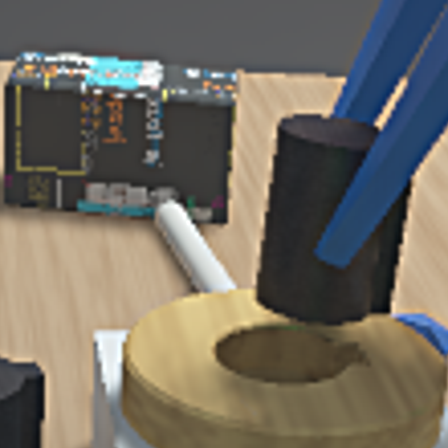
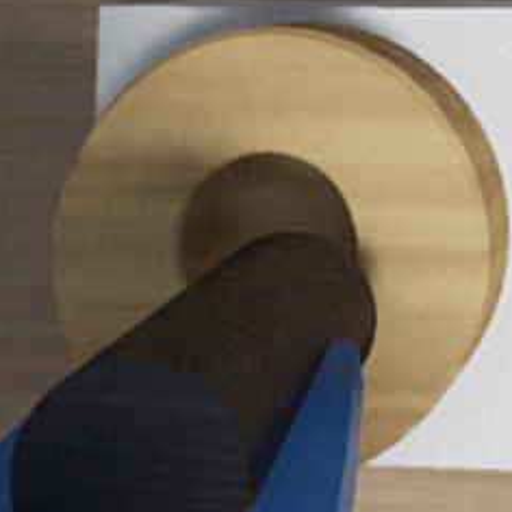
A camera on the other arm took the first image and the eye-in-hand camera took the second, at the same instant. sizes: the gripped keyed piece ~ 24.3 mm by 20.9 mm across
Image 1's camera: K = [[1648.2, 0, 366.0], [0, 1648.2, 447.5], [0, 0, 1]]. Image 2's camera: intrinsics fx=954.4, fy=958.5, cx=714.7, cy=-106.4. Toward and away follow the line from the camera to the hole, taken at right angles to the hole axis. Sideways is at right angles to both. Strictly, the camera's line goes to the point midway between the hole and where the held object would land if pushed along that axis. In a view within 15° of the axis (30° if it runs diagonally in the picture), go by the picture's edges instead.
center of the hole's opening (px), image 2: (264, 245)

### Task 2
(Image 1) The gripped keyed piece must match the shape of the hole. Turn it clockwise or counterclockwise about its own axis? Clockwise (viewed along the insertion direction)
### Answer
counterclockwise
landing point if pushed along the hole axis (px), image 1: (308, 336)
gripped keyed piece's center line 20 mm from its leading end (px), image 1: (328, 196)

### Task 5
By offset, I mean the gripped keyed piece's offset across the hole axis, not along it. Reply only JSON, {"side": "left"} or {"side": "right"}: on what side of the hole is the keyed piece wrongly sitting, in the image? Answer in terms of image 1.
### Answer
{"side": "right"}

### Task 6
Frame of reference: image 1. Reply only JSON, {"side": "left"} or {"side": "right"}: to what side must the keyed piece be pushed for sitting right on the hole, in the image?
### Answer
{"side": "left"}

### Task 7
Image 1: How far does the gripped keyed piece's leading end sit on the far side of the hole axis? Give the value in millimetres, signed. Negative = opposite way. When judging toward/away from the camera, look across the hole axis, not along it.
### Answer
8.3
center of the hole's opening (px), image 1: (280, 353)
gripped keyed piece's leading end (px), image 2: (290, 318)
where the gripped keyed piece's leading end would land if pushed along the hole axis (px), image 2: (316, 298)
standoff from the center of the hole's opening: 6.6 mm
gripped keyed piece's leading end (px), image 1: (311, 303)
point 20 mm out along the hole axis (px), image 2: (165, 303)
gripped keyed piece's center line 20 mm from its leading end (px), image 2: (200, 408)

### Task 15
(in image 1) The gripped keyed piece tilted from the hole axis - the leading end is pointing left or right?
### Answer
left

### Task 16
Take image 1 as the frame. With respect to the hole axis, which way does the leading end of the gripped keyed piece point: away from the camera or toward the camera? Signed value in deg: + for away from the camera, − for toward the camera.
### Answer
-4

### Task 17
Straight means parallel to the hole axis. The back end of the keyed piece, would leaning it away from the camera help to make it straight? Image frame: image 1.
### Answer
No
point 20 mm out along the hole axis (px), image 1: (290, 247)
